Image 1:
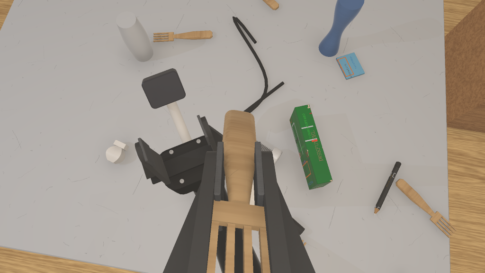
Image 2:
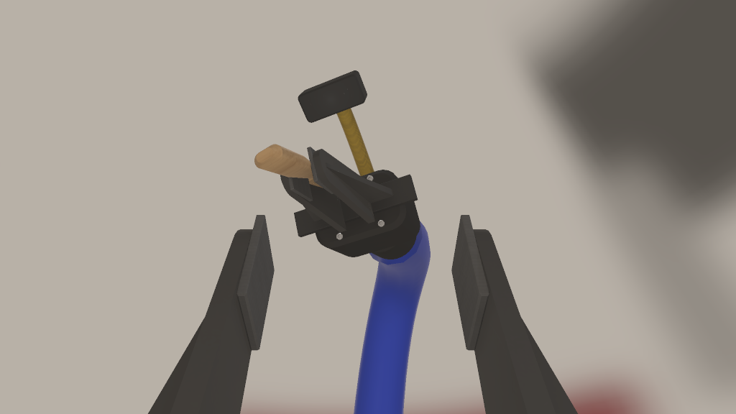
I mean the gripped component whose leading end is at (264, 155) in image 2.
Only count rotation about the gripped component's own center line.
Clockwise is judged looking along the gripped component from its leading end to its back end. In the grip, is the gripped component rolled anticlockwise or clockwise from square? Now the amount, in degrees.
Anticlockwise, 11°
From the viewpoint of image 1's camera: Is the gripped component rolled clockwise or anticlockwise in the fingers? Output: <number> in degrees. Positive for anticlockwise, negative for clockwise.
-11
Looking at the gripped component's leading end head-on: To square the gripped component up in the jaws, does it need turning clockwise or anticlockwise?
Clockwise
